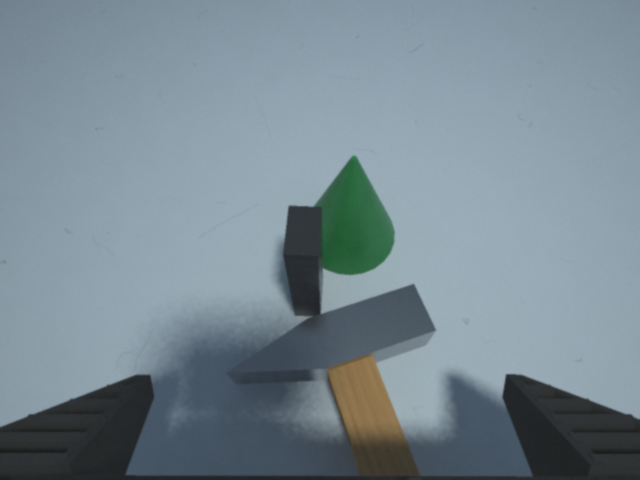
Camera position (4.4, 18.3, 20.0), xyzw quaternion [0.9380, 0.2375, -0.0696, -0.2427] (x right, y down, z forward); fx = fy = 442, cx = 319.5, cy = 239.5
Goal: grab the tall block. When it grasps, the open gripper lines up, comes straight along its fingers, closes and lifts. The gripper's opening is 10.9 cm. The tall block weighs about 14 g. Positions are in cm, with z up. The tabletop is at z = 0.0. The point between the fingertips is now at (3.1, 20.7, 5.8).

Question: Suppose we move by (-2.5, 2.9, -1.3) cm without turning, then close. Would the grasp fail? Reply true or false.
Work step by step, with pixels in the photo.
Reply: Open fingertips: (163, 290) and (451, 289)
Their height above the table: 4.5 cm
Way in: clear.
Between the pads: nothing. They close 0.3 cm short of it.
Answer: true

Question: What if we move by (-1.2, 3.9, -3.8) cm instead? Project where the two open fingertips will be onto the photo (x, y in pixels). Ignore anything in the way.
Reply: (219, 307) and (474, 306)

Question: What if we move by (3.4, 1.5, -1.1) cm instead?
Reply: (272, 401) and (606, 401)
